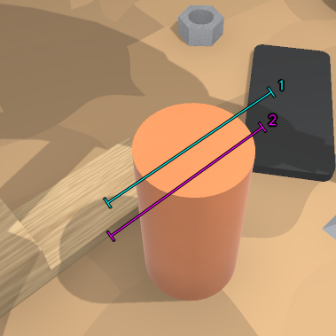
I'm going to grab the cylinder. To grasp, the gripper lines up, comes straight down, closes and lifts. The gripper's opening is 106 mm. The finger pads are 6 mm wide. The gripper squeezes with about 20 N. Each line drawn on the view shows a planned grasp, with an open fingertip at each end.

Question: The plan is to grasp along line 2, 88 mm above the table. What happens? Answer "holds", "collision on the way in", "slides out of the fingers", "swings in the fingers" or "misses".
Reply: holds
